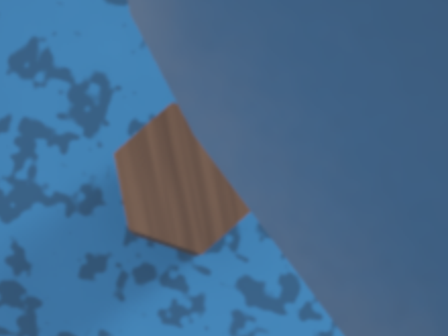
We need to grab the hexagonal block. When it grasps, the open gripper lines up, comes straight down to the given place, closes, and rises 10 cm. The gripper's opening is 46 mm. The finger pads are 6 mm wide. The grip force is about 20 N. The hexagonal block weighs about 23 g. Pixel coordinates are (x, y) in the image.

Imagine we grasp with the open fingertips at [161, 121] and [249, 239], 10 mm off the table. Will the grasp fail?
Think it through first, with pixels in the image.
Way in: clear.
The fingers overlap it by 23 mm from their tips.
Width at the pads: 36 mm
Once gripped, the pads press on it head-on.
Weight: about 23 g
Center of mass: [184, 186], 7 mm horizontally from the middle of where it's gripped
The pads can hold that.
Answer: No.
